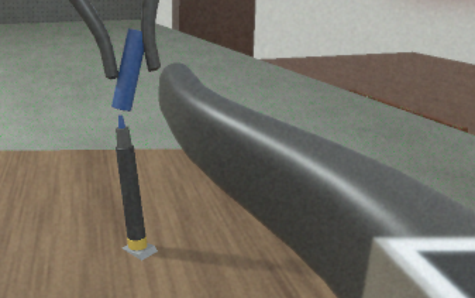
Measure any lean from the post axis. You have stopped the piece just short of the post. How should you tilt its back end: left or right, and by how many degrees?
Left, 19°
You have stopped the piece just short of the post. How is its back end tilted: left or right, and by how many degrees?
Right, 19°
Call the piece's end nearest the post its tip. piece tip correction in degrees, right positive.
19
